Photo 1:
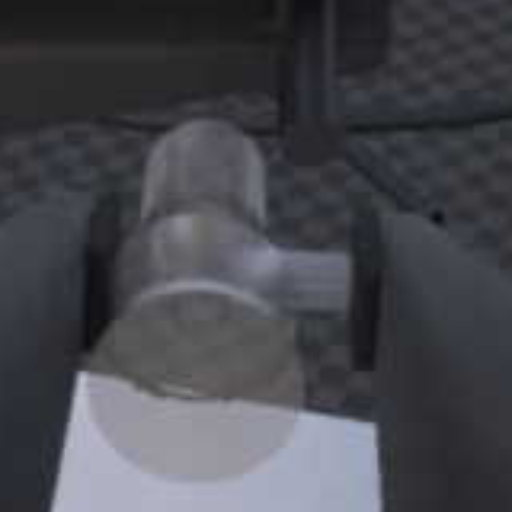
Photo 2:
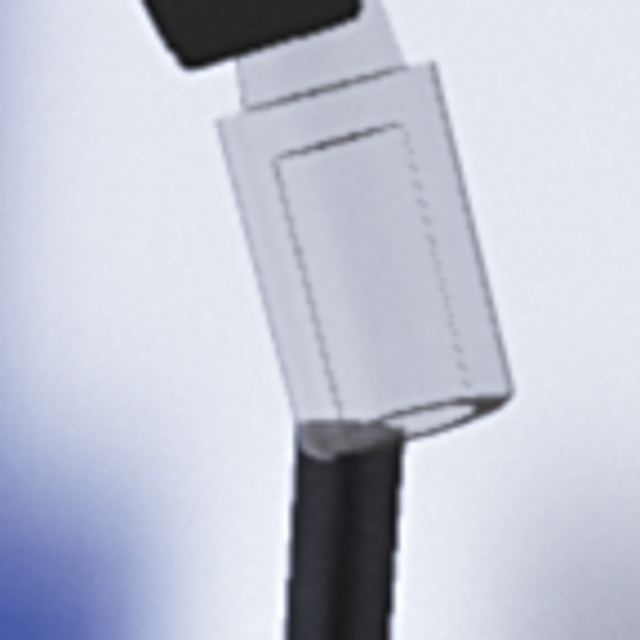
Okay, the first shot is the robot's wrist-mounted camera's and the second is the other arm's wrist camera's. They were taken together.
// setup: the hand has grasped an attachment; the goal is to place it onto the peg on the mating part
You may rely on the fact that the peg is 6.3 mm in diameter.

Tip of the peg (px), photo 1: (311, 143)
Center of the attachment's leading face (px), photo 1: (205, 174)
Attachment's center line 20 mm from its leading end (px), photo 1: (201, 257)
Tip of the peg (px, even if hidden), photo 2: (350, 427)
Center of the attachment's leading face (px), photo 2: (409, 424)
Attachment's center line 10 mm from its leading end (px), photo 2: (361, 237)
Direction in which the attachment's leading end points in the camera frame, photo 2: [0.26, 0.93, 0.27]
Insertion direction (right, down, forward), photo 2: [-0.05, 0.96, 0.27]
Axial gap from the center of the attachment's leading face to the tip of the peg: 1.8 mm
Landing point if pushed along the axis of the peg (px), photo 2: (406, 458)
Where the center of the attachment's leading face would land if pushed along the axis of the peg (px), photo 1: (205, 162)
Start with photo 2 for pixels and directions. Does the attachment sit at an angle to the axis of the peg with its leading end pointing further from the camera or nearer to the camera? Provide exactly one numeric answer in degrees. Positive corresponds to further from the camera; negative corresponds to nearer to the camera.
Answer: 1.1
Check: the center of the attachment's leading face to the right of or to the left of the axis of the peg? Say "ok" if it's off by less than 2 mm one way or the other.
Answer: Right
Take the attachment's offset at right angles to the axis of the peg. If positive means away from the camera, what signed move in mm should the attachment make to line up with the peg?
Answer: +10.1 mm
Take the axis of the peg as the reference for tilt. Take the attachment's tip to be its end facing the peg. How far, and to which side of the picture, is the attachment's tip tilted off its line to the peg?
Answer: 17.9° to the right
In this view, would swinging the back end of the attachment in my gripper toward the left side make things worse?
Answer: Yes
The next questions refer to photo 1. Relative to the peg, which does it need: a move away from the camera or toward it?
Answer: toward
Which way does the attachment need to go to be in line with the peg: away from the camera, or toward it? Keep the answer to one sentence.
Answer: It needs to go toward the camera.
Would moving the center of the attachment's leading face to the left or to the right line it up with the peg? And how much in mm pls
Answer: 10.4 mm right
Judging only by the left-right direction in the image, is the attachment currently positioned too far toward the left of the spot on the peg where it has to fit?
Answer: Yes
